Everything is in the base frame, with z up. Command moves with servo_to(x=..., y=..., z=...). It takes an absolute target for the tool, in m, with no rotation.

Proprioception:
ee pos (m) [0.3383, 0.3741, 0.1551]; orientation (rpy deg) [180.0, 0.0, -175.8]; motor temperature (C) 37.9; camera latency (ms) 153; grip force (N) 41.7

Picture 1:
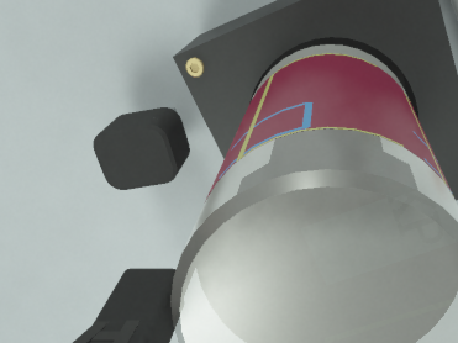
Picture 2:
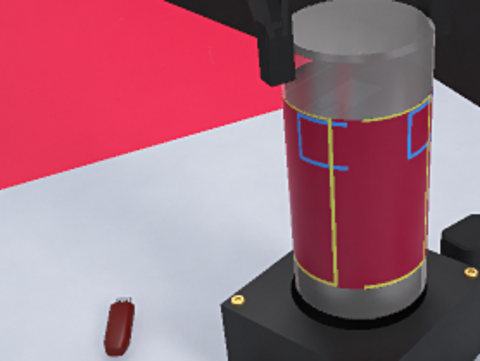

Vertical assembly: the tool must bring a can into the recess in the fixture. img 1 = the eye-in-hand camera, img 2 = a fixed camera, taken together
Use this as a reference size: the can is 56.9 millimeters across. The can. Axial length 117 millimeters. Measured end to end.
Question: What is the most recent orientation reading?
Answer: [180.0, 0.0, -175.8]

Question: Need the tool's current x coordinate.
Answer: 0.3383 m
